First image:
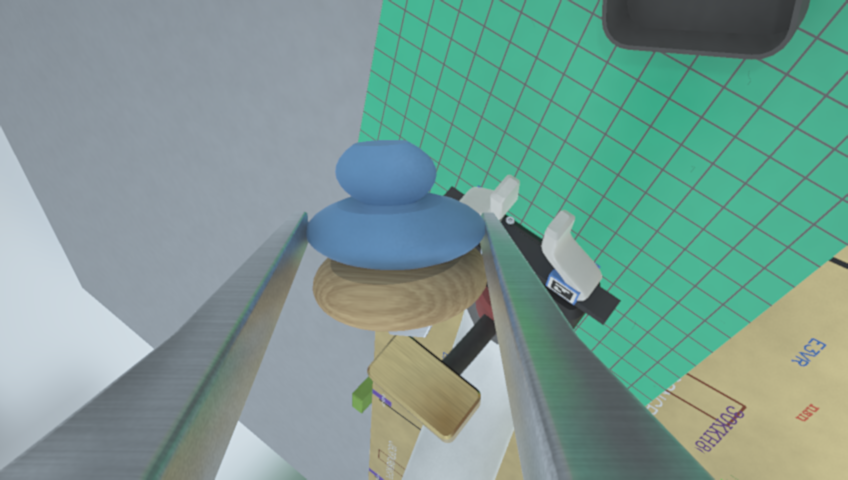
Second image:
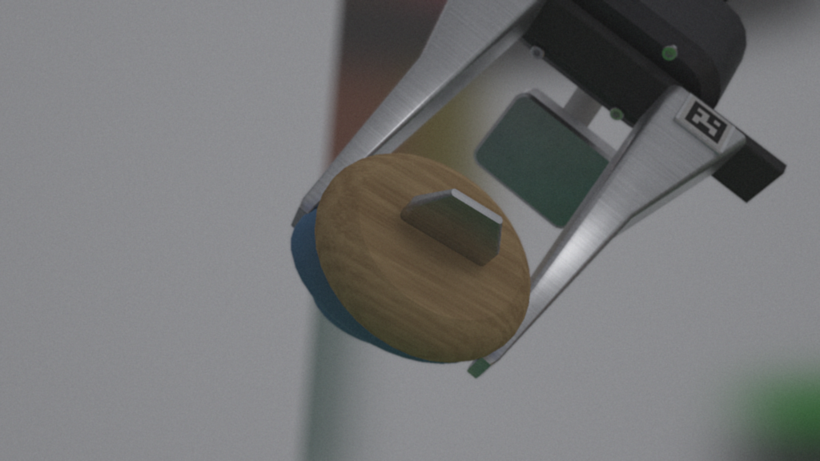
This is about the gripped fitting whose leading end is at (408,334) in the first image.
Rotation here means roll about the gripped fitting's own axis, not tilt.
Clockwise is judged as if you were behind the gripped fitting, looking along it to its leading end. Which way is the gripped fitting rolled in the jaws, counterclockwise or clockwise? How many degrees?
Clockwise, 18 degrees
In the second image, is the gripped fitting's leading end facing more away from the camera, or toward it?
Toward
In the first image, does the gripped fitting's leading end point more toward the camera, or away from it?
Away
